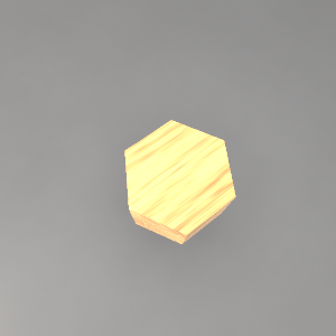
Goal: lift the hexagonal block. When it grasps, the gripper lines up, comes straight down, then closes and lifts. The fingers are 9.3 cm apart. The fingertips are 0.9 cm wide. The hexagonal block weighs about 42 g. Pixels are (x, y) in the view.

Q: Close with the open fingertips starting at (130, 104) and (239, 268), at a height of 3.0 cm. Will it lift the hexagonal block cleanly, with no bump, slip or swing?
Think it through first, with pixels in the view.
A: Way in: clear.
The fingers overlap it by 0.9 cm from their tips.
Width at the pads: 4.6 cm
Once gripped, the pads press on it about 5° from head-on.
Weight: about 42 g
Center of mass: (176, 184), 0.1 cm horizontally from the middle of where it's gripped
The pads can hold that.
Answer: Yes.
